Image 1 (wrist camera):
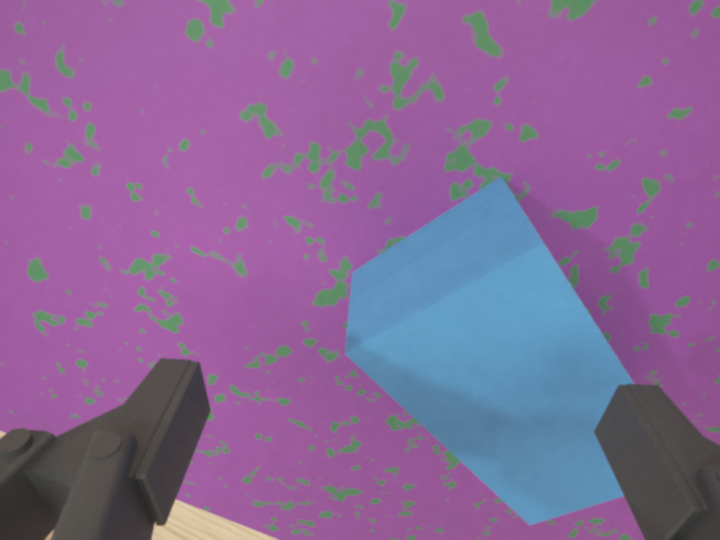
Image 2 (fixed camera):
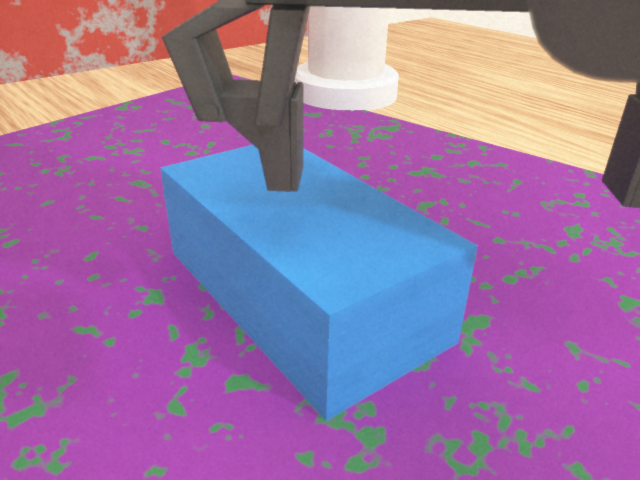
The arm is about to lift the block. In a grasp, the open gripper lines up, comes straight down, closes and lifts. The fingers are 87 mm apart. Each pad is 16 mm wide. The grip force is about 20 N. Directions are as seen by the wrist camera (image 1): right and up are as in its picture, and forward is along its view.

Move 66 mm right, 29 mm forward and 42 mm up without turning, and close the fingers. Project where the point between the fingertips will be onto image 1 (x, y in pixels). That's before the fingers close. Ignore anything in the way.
(625, 219)

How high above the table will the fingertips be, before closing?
25 mm

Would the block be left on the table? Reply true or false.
true

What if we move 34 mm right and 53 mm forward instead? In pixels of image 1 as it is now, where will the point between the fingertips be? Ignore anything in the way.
(487, 351)

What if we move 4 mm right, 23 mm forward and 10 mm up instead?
(410, 334)
